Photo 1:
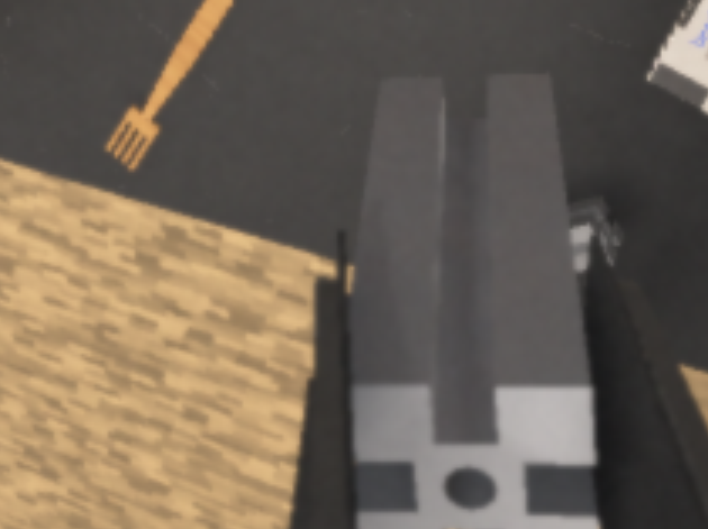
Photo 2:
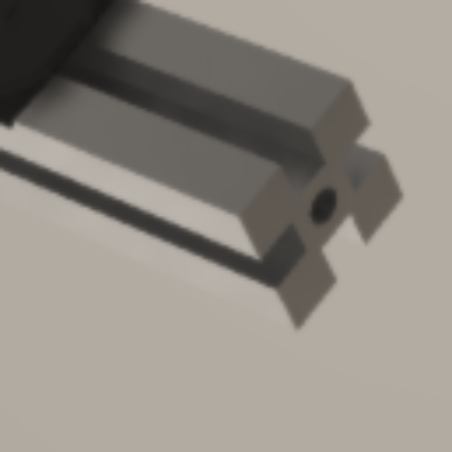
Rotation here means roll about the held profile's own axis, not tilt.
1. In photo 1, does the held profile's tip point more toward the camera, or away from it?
Away
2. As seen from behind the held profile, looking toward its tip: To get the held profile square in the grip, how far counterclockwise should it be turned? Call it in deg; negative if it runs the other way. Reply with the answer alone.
-7
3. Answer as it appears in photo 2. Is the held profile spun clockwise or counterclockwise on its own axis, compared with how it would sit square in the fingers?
Clockwise
